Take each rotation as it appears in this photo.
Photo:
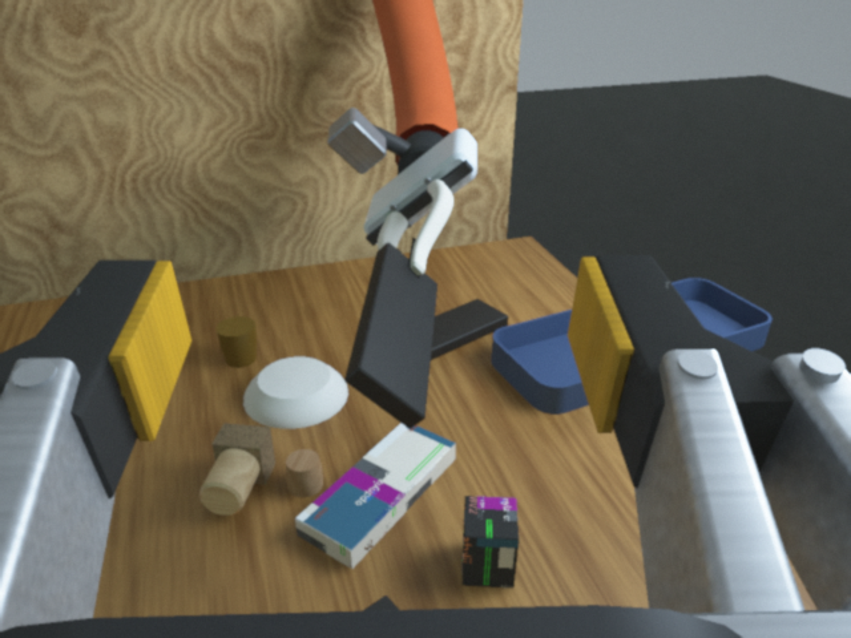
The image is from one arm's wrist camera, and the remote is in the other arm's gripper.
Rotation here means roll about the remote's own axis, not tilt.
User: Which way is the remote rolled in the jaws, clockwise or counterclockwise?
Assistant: Counterclockwise
